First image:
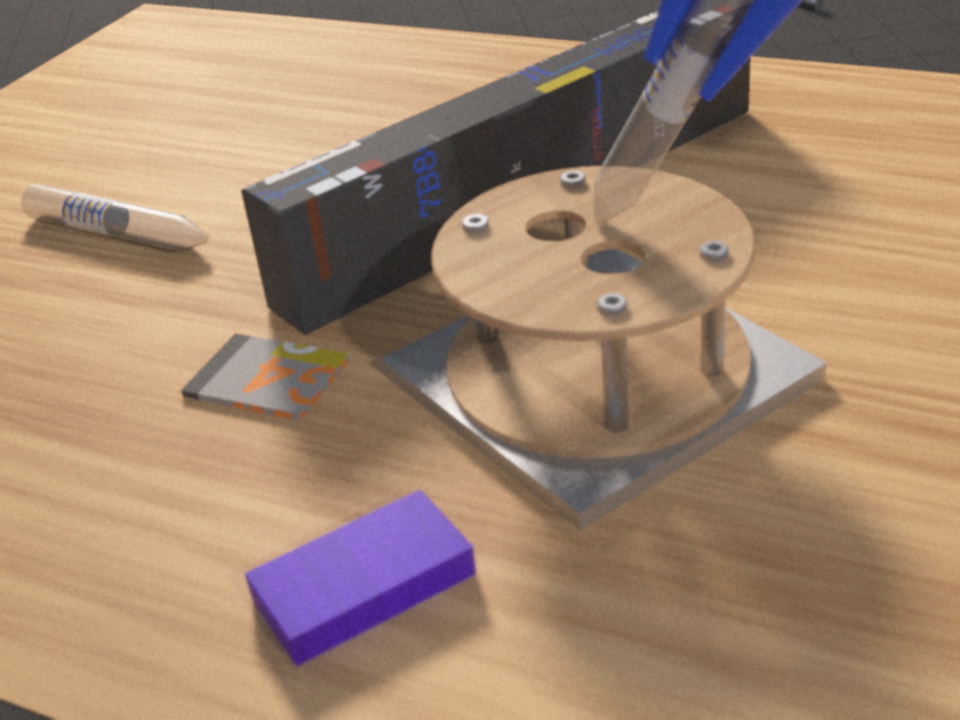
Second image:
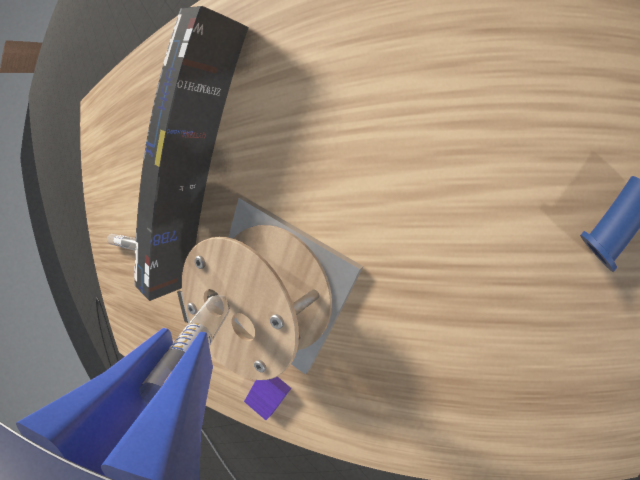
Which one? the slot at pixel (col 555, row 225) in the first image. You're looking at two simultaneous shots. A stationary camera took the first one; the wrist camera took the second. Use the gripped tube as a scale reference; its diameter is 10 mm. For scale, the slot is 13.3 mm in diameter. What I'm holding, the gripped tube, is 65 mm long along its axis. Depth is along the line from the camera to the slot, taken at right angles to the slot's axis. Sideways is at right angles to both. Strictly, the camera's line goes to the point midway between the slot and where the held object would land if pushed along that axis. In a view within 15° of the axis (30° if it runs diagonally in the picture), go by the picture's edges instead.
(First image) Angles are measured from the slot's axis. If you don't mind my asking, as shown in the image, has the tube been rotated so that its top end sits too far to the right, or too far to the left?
Its top end sits 25° too far to the right.
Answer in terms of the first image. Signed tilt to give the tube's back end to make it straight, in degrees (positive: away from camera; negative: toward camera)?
+14°
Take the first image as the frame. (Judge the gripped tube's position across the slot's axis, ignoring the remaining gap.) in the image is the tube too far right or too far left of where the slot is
too far right
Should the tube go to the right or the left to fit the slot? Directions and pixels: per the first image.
It should go to the left.
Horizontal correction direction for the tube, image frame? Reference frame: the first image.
left
